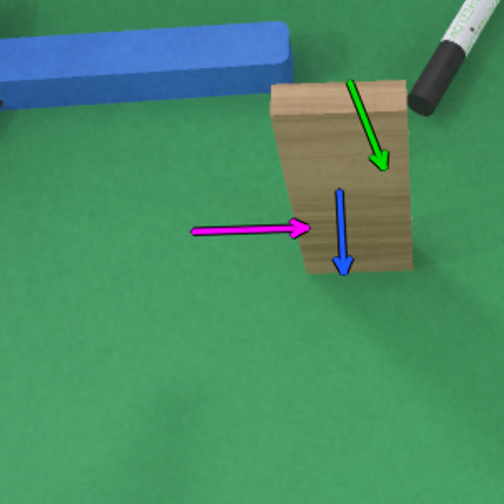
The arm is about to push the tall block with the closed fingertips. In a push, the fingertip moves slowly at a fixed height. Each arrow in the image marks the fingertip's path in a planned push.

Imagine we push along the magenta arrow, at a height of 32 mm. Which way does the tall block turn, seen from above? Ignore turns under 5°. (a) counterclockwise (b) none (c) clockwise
b

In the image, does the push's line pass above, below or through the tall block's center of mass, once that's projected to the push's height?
Through it

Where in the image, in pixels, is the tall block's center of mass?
(350, 188)

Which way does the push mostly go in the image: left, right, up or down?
right

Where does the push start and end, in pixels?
From (194, 231) to (306, 227)
